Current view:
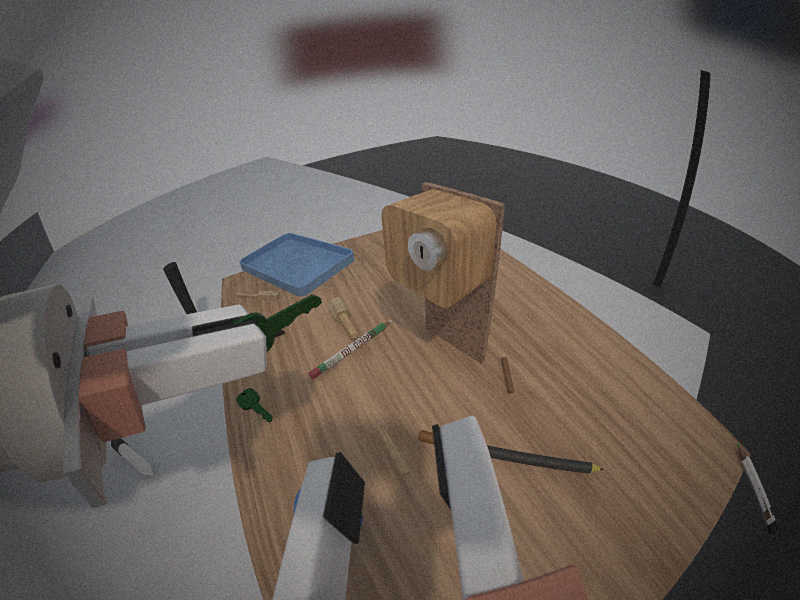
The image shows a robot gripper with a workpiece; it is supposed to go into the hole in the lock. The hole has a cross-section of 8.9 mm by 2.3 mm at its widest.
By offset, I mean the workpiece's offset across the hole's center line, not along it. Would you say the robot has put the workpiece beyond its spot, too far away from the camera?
No
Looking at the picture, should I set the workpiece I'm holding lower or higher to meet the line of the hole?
lower
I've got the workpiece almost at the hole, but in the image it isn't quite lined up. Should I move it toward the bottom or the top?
bottom
